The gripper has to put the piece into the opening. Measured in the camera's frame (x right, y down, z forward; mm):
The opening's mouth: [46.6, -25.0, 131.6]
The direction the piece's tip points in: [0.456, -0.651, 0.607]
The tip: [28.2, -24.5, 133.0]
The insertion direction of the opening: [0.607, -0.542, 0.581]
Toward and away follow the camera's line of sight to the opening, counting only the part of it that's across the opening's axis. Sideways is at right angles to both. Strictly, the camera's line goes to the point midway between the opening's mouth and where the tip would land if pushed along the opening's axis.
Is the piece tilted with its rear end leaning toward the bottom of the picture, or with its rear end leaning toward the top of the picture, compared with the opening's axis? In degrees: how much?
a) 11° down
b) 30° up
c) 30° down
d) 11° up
a

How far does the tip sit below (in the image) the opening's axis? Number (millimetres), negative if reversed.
-13

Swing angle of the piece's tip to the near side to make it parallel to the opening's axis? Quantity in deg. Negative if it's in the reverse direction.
+2

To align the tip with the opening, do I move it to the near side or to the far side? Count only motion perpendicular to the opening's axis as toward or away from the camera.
near side
